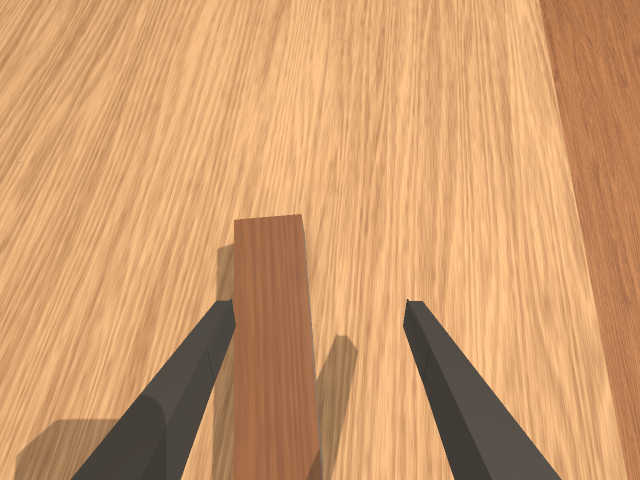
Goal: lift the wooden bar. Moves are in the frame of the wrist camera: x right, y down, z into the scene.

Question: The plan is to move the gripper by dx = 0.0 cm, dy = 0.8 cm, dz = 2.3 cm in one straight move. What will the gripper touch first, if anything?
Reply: The wooden bar

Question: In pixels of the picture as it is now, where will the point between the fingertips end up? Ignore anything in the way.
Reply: (319, 317)
